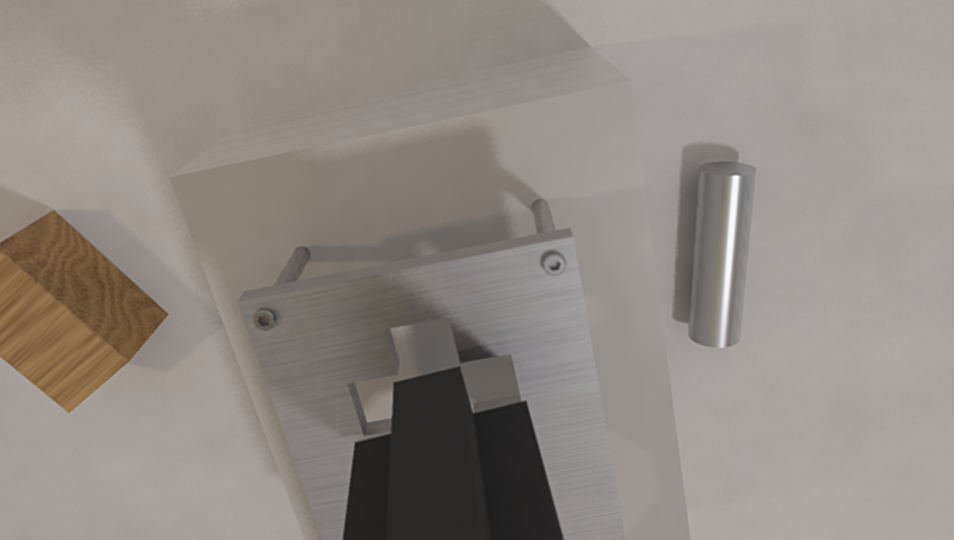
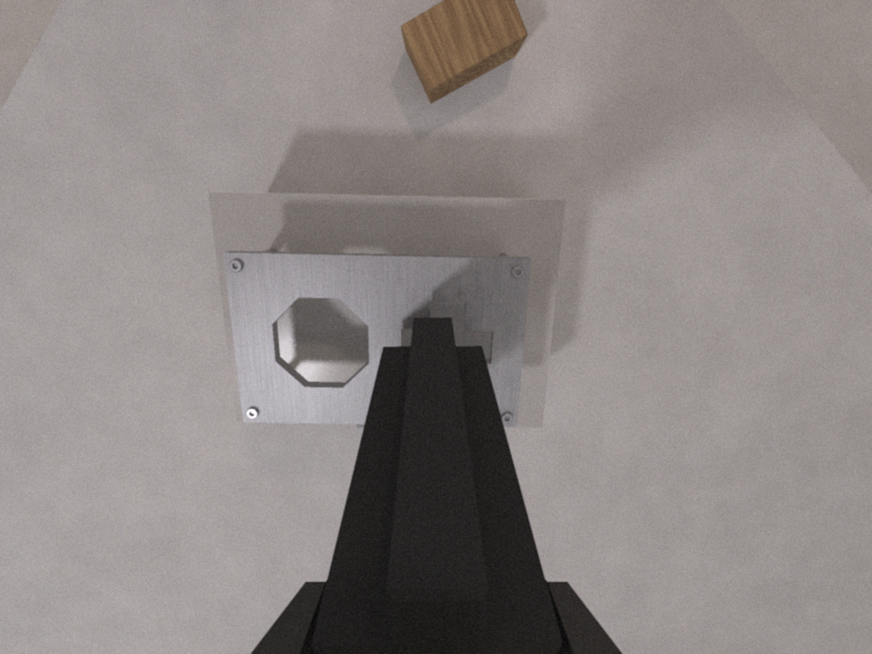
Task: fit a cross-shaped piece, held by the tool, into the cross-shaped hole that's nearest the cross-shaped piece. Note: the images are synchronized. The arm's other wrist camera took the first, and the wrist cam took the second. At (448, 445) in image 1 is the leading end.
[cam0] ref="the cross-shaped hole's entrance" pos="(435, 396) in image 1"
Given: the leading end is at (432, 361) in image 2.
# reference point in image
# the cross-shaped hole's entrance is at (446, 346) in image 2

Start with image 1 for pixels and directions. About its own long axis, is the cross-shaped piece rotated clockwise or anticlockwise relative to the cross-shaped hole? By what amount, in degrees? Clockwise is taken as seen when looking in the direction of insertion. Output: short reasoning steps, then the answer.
Across its leading end, its midline runs from (369, 465) to (527, 426)
Matched to the cross-shaped hole, that would run from (368, 463) to (528, 428)
So it's rolled about 1° anticlockwise
Answer: 1° anticlockwise

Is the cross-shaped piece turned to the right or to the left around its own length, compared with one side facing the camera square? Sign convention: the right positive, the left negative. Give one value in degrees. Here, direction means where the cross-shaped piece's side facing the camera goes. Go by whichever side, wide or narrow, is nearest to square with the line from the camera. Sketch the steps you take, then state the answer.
Across its leading end, its midline runs from (369, 465) to (527, 426)
Square to the camera, that would run from (366, 453) to (529, 438)
So it's rolled about 10° to the left
Answer: -10

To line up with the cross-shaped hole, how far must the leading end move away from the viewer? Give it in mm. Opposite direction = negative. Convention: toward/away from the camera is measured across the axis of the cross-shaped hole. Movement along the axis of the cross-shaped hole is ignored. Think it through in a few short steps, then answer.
Image 1: leading end at (448, 445), cross-shaped hole at (435, 396)
Image 2: leading end at (432, 361), cross-shaped hole at (446, 346)
Let g be the gap along the axis, d the offset away from image 1's camera, and s the offset to the right in image 1
s ≈ 4.0 mm
In image 1 it looks 11.5 mm out along the axis: 0.53 g + 0.85 d - 0.02 s = 11.5
In image 2 it looks -6.5 mm across the axis (right is positive): -0.93 d - 0.37 s = -6.5
Solving: g = 13.2 mm, d = 5.4 mm
Answer: -5.4

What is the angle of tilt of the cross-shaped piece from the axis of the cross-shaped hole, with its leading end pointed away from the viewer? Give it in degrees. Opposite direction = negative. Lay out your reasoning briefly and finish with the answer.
Leading end at (448, 445)
30 mm back along its center line: (454, 528)
If it were straight, that would be at (443, 533)
The difference has a component of 4.5 px toward the viewer
At about 3.88 px/mm, that's 4.5 / 3.88 = 1.2 mm
Its rear end leans asin(1.2 / 30) = 2° that way, so its leading end points away from the viewer
Answer: 2

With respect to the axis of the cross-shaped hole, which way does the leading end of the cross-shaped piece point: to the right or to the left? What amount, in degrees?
4° left
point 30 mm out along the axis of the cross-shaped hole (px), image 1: (429, 469)
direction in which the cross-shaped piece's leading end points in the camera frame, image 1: [-0.08, -0.35, 0.93]
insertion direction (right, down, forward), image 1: [0.00, -0.38, 0.92]
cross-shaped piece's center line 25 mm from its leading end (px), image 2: (433, 391)
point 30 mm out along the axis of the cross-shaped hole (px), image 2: (448, 372)
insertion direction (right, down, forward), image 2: [0.00, -0.28, 0.96]
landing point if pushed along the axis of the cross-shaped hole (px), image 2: (433, 351)
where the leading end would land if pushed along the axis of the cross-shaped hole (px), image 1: (450, 415)

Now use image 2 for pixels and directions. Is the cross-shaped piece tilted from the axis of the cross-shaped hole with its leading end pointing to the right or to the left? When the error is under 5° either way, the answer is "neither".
neither

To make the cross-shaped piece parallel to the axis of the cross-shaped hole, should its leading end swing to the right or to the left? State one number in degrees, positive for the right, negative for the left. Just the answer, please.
1
